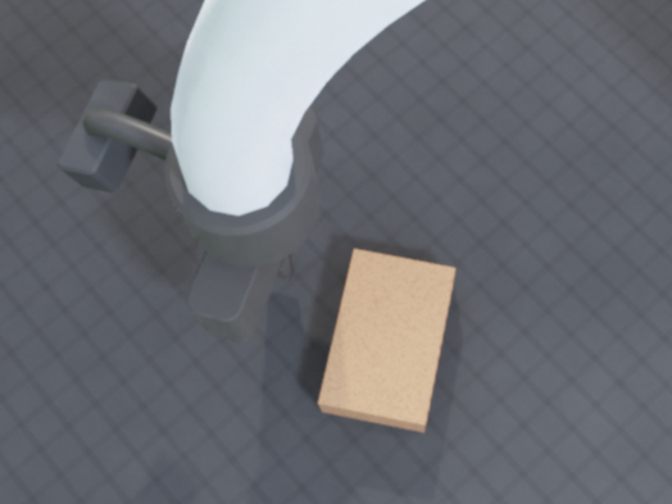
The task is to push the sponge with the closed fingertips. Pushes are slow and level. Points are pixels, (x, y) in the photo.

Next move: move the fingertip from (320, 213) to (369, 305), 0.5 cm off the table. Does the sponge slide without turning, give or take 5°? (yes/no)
no
